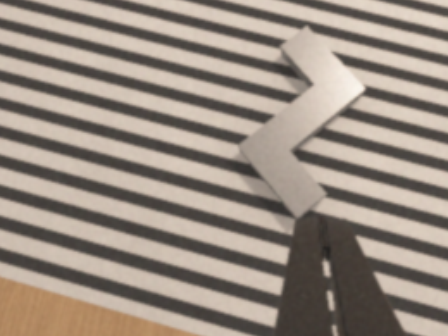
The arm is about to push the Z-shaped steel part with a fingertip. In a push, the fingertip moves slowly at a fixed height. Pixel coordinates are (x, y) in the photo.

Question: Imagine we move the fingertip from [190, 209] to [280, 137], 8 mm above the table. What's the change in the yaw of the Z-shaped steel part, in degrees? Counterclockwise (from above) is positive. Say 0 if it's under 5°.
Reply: 0

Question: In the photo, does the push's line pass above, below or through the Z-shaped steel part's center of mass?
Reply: Through it

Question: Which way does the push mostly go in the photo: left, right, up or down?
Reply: right
